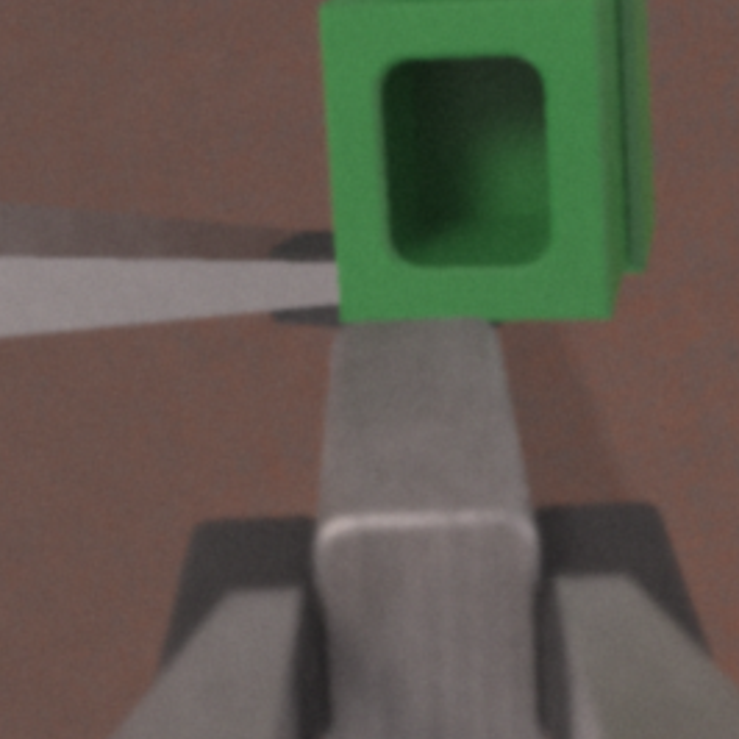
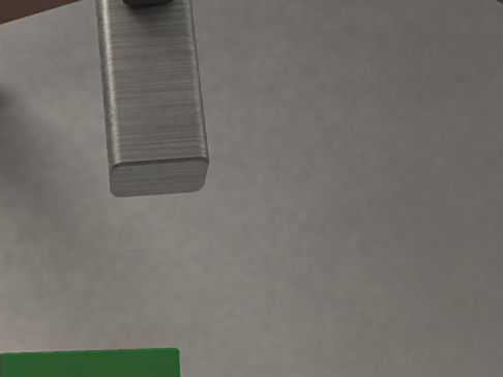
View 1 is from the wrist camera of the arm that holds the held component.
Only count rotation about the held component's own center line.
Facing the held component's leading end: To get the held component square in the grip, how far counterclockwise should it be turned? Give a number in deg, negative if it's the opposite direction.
0
